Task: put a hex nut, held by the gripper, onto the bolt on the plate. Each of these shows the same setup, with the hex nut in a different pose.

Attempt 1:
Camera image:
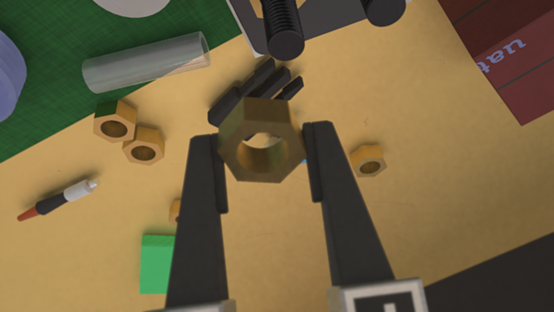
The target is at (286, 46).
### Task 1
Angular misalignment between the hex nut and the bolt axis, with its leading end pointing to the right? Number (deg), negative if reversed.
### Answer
0
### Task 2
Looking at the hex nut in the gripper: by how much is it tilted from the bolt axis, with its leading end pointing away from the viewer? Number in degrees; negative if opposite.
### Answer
11
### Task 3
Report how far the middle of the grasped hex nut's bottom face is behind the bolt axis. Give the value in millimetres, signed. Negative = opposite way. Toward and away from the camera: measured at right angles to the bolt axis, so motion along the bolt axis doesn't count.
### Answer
0
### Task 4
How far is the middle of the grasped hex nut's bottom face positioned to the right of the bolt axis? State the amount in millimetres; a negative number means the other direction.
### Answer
-10

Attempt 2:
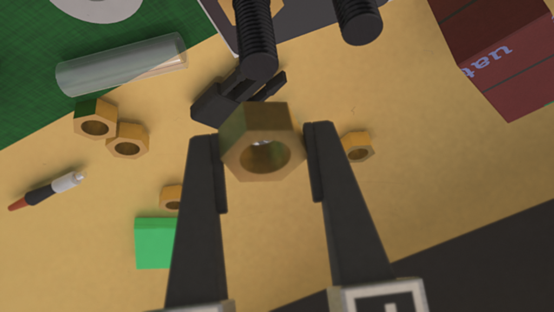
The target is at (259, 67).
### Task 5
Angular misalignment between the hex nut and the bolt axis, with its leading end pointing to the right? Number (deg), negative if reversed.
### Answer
-3
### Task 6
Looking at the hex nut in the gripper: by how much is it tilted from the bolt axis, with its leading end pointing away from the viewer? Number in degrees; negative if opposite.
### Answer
8
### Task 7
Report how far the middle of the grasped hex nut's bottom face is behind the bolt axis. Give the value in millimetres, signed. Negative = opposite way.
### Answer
-2
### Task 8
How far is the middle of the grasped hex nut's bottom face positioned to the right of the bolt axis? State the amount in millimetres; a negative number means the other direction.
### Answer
-2

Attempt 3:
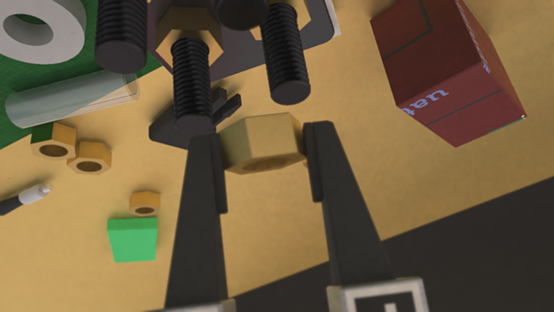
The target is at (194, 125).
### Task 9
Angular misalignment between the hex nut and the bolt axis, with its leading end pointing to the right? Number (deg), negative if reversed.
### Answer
-4
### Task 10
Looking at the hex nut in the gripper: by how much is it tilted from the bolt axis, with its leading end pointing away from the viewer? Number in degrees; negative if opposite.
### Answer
-15
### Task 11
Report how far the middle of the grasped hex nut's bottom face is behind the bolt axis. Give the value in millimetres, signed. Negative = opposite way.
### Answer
-16
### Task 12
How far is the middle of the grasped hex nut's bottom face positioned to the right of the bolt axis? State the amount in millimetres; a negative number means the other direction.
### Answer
18

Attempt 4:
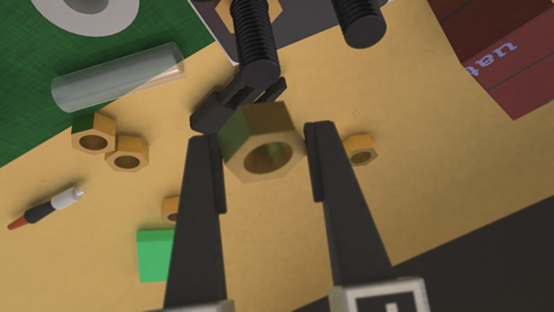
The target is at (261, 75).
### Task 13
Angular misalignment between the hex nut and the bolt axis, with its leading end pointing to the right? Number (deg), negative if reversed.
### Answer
-8
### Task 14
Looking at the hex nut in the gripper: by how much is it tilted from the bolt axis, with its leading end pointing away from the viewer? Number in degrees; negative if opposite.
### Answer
2
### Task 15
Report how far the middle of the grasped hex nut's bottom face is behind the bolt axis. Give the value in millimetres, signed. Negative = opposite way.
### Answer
-1
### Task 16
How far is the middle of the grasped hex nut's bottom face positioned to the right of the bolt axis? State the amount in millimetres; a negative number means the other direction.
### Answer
-3

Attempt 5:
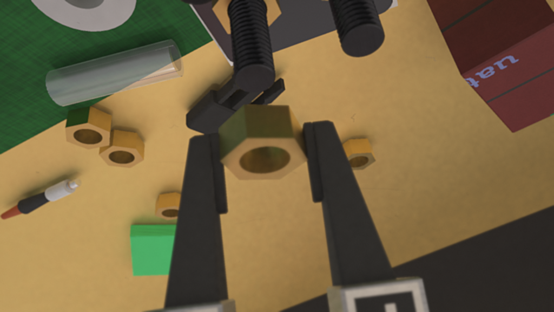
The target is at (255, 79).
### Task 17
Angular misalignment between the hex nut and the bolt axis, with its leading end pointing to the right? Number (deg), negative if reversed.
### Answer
0
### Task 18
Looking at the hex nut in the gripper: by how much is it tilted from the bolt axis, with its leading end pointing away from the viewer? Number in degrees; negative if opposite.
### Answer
0
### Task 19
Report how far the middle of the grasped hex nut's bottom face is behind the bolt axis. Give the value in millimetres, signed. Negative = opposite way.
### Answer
0
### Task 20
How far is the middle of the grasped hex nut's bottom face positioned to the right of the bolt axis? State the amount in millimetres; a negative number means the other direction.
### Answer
0

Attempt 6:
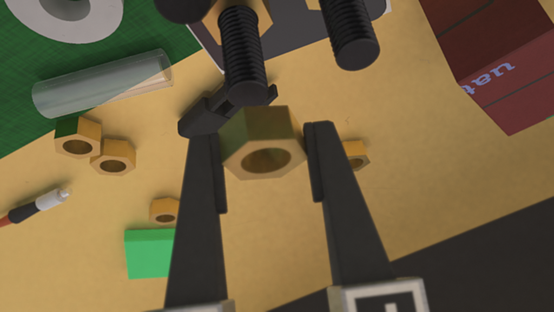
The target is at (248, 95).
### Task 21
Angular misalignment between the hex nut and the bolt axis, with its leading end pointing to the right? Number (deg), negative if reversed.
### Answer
-2
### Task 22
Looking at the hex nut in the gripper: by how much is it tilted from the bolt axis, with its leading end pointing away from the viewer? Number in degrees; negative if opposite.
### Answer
-1
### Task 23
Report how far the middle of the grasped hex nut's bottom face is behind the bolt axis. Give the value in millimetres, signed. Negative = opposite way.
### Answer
0
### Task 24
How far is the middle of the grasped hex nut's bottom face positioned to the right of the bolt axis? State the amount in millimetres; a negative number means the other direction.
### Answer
2

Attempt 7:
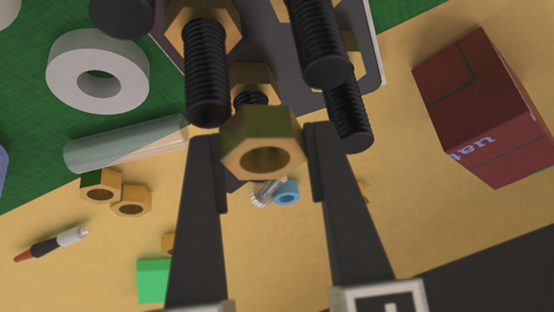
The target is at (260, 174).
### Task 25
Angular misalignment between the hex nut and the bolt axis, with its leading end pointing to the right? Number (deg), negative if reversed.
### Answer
1
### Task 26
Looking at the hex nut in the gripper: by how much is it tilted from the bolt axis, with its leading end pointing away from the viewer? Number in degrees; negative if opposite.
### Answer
0
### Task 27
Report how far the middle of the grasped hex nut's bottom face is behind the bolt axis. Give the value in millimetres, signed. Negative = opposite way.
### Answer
-27
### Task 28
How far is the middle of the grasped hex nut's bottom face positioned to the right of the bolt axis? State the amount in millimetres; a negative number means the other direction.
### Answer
2
